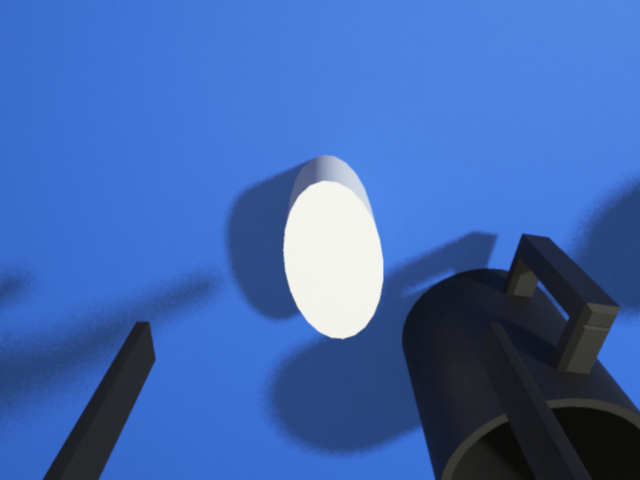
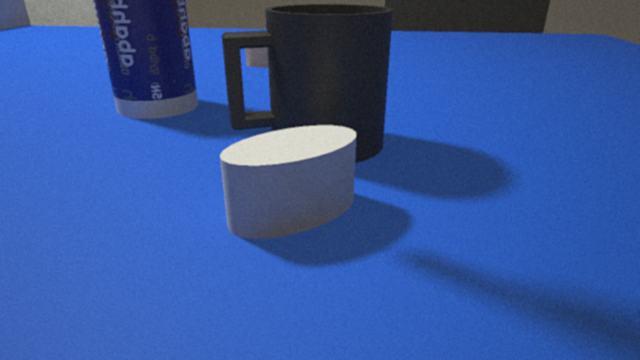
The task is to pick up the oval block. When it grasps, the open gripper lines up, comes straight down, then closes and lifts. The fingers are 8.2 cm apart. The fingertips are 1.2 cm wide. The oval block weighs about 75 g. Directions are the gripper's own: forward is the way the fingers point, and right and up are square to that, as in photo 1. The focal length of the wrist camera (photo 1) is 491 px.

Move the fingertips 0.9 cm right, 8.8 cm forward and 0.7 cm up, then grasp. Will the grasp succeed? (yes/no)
yes
